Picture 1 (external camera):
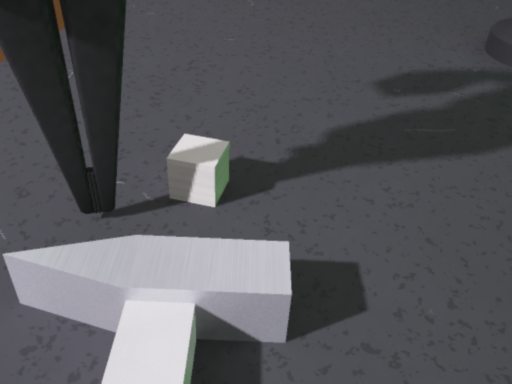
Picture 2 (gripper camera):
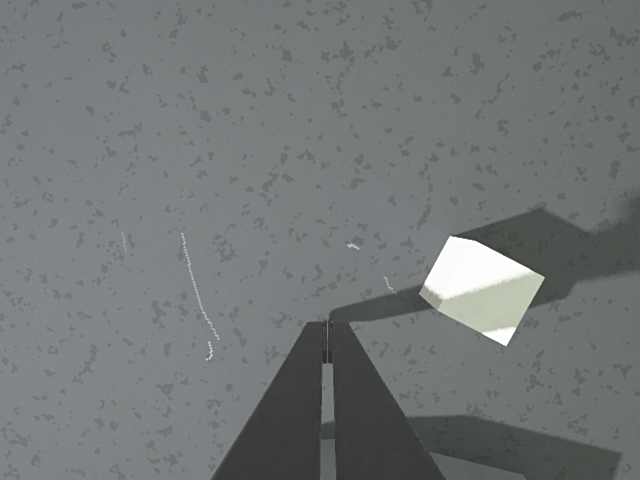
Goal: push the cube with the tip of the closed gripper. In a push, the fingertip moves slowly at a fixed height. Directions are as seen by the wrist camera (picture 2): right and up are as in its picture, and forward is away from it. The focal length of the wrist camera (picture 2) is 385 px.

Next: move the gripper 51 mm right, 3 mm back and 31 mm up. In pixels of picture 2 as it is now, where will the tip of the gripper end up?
(471, 240)

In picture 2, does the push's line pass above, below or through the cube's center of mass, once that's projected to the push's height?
Above it

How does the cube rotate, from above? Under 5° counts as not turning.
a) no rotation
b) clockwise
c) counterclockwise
b
